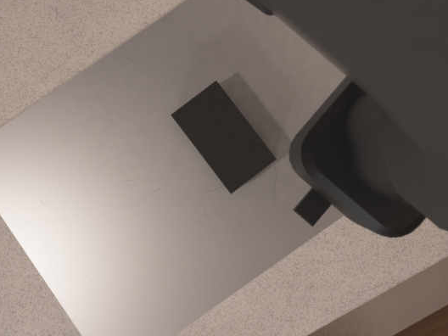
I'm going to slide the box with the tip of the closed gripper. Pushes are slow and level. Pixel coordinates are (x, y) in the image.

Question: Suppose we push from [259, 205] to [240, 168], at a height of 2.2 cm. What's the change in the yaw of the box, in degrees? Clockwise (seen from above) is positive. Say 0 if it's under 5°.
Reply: 0
